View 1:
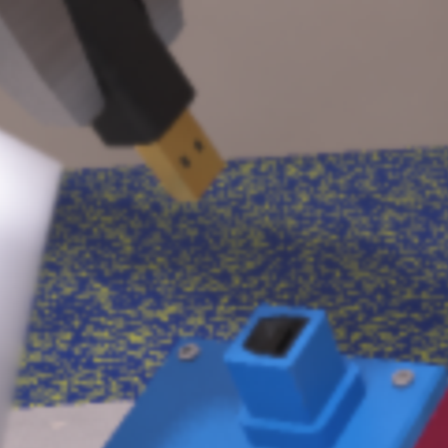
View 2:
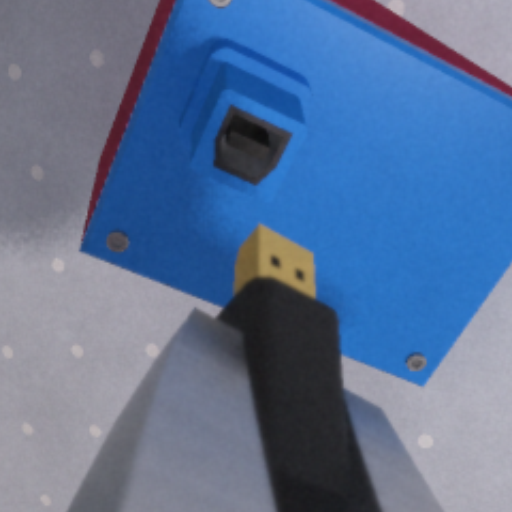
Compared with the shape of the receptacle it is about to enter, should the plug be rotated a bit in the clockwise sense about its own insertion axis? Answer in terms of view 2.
No
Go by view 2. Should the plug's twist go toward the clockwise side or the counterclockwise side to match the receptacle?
counterclockwise
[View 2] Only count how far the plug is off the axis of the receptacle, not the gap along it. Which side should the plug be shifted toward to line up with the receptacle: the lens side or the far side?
the lens side
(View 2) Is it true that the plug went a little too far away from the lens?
Yes
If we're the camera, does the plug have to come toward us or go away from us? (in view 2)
toward us
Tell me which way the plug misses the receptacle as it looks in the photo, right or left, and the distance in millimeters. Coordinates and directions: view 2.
Right, 1.3 millimeters
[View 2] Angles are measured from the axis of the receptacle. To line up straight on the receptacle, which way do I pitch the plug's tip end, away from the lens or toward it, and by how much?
Away from the lens, 13°
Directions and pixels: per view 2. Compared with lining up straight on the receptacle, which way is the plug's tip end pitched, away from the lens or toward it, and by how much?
Toward the lens, 13°
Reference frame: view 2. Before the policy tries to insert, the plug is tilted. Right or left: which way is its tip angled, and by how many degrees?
Right, 4 degrees
